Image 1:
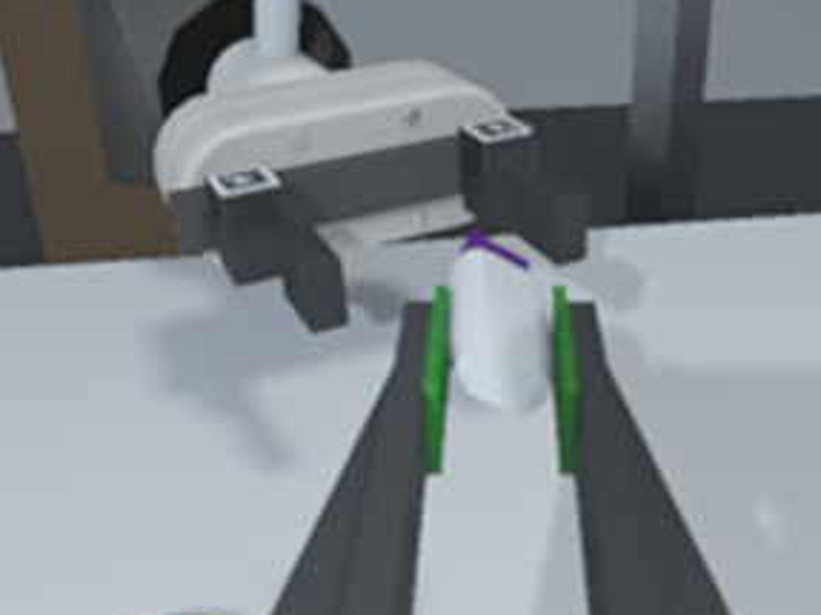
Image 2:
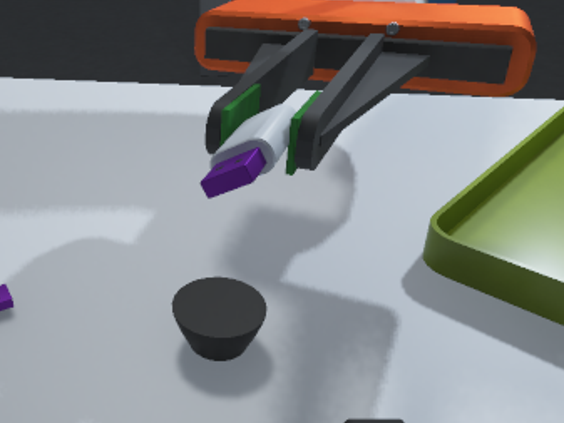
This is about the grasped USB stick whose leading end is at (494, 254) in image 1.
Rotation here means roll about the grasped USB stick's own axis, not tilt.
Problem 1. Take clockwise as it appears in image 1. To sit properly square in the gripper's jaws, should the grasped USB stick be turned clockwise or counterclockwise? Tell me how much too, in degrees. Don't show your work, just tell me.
counterclockwise, 30°
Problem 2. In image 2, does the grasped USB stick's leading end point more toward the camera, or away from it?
toward
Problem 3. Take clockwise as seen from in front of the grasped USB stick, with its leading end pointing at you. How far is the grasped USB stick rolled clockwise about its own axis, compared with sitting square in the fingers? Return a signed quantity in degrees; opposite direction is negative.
-30
